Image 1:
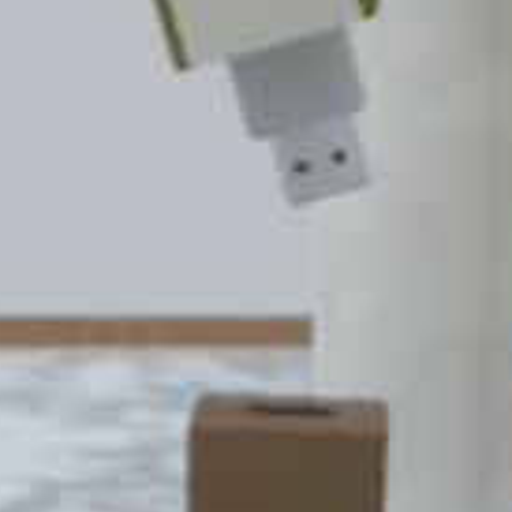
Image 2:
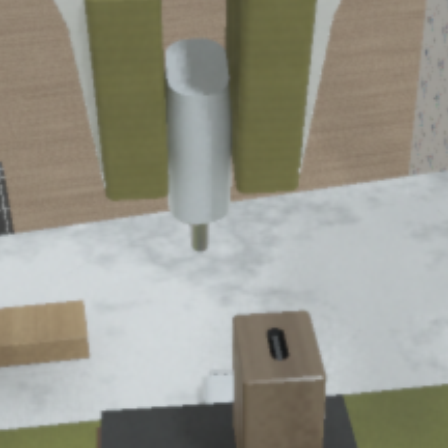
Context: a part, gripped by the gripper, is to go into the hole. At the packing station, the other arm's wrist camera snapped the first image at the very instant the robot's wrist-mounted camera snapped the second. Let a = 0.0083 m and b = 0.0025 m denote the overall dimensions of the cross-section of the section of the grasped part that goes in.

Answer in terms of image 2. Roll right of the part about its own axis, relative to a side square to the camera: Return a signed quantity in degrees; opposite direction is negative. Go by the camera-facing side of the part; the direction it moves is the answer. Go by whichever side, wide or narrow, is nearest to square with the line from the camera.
+3.8
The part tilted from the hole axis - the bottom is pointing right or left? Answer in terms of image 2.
left
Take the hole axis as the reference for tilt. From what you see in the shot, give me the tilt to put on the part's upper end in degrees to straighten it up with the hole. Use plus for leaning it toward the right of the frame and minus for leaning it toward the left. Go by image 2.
-1.9°
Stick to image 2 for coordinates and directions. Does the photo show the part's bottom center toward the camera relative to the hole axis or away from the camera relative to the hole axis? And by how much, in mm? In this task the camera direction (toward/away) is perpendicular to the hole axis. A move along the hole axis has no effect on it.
1.7 mm away
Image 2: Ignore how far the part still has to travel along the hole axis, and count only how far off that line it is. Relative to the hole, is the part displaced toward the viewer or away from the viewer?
Away from the viewer
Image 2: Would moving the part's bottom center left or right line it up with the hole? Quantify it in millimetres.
11.4 mm right
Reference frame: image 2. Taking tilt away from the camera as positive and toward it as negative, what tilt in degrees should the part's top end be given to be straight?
+17.9°
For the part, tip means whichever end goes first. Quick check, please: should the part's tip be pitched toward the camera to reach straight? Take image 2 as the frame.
Yes
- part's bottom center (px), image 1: [330, 193]
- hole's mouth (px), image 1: [290, 411]
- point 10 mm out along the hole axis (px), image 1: [293, 304]
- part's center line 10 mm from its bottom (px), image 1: [300, 90]
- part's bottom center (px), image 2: [198, 230]
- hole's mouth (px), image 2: [277, 343]
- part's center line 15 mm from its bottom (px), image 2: [197, 149]
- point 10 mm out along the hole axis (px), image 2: [278, 286]
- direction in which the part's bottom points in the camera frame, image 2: [-0.01, 0.52, 0.86]
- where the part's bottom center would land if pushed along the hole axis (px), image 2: [202, 338]
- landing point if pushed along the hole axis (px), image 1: [323, 383]
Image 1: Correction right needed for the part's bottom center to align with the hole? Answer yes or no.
no
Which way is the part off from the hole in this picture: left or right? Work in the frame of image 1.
right
